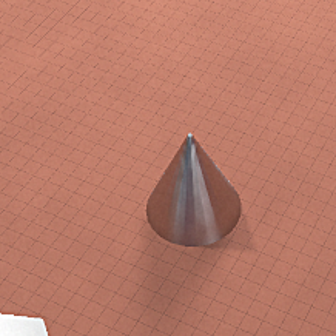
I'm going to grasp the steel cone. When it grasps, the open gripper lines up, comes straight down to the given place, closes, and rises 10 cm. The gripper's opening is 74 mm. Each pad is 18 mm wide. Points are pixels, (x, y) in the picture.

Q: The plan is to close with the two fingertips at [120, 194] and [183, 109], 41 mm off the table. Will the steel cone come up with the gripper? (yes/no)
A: no
